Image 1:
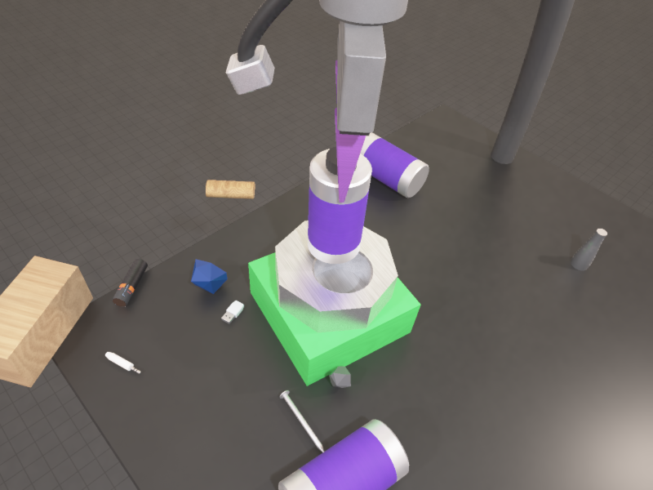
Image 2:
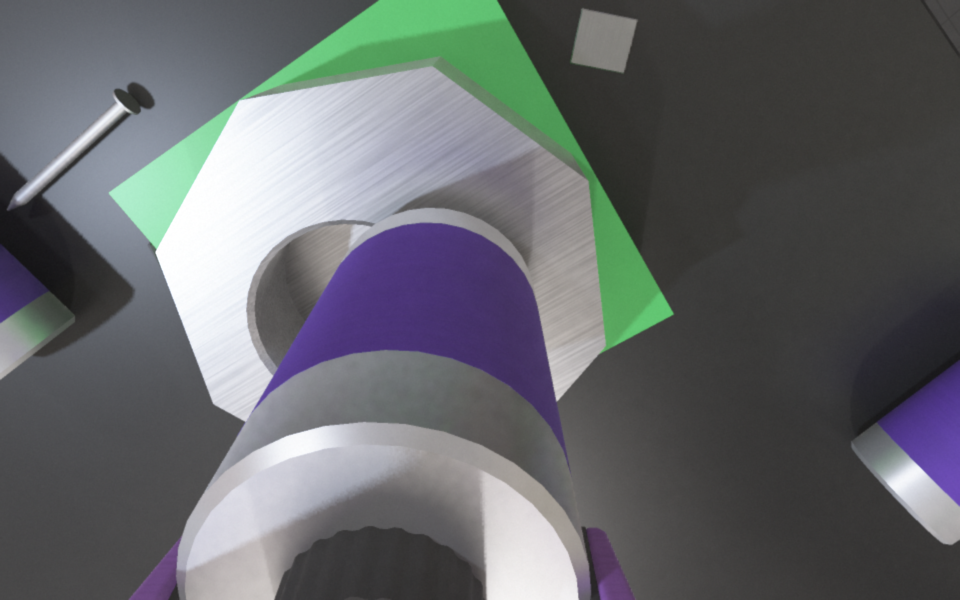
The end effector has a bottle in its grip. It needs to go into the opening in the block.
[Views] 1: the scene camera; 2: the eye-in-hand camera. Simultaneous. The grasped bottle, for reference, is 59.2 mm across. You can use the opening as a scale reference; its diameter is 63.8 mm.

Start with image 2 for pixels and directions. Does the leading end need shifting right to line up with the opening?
No
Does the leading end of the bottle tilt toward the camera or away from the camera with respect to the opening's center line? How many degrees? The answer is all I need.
Away, 1.1°
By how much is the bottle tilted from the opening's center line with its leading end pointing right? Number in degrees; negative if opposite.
0.5
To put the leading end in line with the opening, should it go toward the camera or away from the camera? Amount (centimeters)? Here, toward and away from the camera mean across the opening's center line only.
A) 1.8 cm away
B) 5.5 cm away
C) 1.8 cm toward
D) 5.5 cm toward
A
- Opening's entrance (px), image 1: (342, 268)
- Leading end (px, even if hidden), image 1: (333, 244)
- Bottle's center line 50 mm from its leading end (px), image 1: (336, 213)
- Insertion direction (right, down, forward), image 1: [-0.06, 0.66, 0.75]
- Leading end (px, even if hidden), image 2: (434, 304)
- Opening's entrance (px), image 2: (354, 323)
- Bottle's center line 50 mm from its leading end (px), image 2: (420, 388)
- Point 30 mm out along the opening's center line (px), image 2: (335, 370)
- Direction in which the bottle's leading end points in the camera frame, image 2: [0.00, -0.38, 0.93]
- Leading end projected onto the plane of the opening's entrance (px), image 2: (436, 291)
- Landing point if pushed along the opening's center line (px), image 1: (333, 250)
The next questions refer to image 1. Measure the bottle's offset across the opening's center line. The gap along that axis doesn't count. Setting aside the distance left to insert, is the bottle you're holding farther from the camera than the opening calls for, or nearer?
Farther
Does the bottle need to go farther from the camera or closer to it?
Closer to the camera, by 25 mm.
